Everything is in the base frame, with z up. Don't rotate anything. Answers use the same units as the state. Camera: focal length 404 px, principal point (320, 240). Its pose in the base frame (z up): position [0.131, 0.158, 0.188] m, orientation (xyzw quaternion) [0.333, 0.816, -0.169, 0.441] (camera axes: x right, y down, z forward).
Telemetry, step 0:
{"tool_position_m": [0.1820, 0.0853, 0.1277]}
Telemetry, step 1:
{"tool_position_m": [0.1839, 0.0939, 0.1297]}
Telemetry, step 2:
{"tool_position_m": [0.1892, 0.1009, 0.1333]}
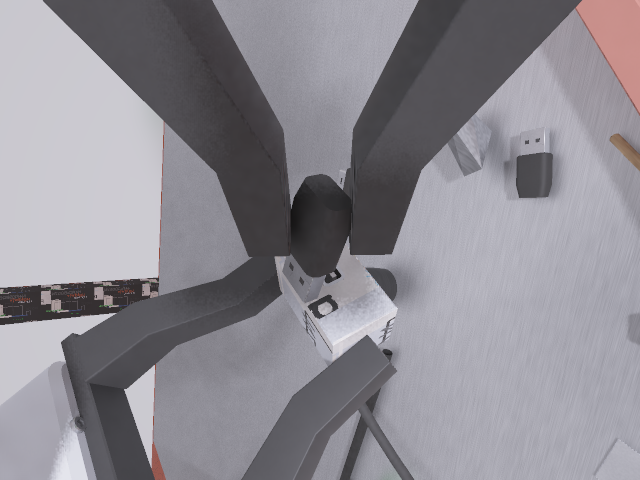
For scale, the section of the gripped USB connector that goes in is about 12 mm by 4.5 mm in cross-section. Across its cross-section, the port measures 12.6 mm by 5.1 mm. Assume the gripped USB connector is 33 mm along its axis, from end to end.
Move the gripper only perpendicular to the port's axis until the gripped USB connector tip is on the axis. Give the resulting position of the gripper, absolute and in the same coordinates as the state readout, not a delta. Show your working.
Now at [0.1892, 0.1009, 0.1333]
Move by [-0.0040, -0.0050, -0.0083]
x: 0.1892 - 0.0040 = 0.1852
y: 0.1009 - 0.0050 = 0.0959
z: 0.1333 - 0.0083 = 0.1250
Final answer: [0.1852, 0.0959, 0.1250]
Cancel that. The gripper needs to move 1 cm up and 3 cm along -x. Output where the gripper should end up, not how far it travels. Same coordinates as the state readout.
[0.1592, 0.1009, 0.1433]
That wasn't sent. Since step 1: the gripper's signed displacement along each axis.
[0.0053, 0.0070, 0.0036]
